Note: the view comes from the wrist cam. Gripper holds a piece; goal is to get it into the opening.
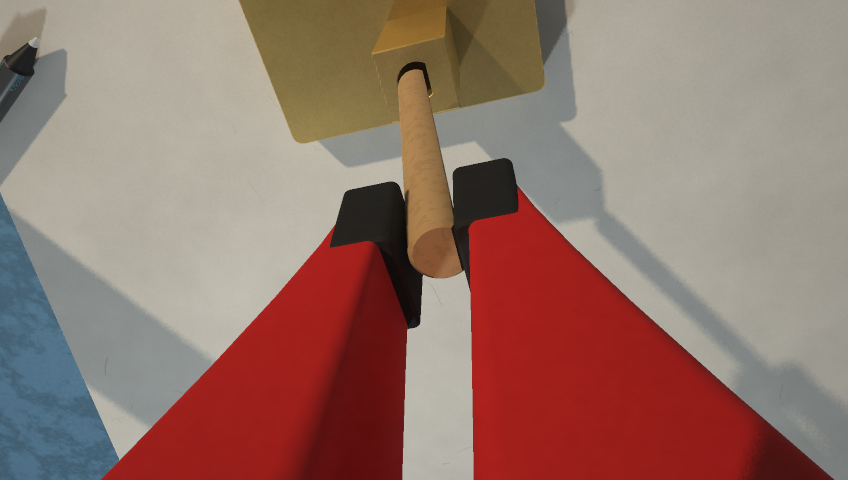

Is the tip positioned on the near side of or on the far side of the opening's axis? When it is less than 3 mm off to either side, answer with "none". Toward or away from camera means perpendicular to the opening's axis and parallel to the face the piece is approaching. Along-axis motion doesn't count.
none

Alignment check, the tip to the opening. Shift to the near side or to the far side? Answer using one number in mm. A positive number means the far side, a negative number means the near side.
1.4

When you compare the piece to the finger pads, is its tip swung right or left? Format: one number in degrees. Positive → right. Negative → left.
-6

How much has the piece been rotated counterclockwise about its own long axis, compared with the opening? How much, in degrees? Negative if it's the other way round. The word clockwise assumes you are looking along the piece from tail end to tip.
0

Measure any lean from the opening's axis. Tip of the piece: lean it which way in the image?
Right

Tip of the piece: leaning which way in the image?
Left

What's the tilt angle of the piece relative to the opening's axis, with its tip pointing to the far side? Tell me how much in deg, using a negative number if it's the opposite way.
3
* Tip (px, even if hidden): (416, 87)
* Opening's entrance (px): (417, 81)
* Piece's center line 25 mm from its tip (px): (421, 120)
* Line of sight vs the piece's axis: 16°
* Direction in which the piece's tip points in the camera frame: [-0.06, -0.52, 0.85]

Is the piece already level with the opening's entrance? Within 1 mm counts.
No
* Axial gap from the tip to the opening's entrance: 9.1 mm
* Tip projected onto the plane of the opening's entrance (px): (418, 76)
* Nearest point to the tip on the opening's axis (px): (414, 92)
